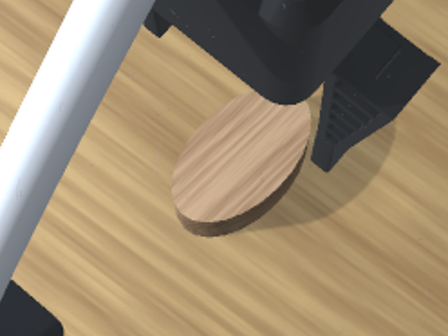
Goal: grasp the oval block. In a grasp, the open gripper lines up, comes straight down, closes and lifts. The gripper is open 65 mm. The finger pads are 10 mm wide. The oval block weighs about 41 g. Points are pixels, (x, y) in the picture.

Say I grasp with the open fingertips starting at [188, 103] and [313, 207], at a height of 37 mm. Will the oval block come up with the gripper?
No.
